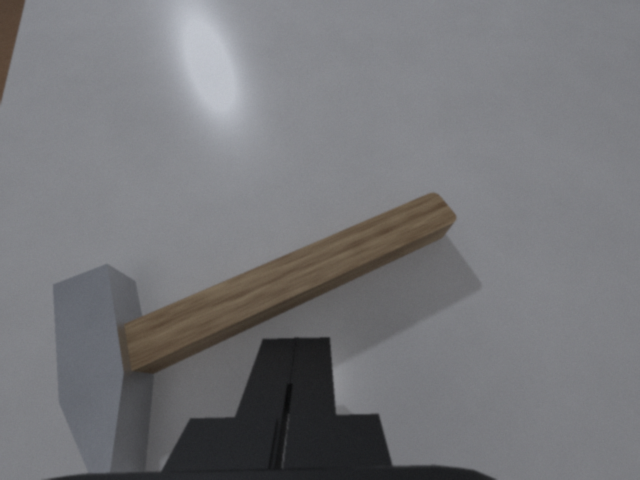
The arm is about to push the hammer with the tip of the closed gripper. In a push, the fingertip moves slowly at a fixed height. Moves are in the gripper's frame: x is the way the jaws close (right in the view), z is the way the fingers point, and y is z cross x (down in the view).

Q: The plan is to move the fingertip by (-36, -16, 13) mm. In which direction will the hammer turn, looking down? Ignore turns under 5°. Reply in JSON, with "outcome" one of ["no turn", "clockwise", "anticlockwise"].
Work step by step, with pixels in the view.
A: The push goes from (297, 349) to (215, 301).
In the view, it goes mostly left.
The center of mass is at (131, 344).
The push's line passes above the center of mass.
Pushing left, above the center of mass, turns it counterclockwise.
Answer: {"outcome": "anticlockwise"}
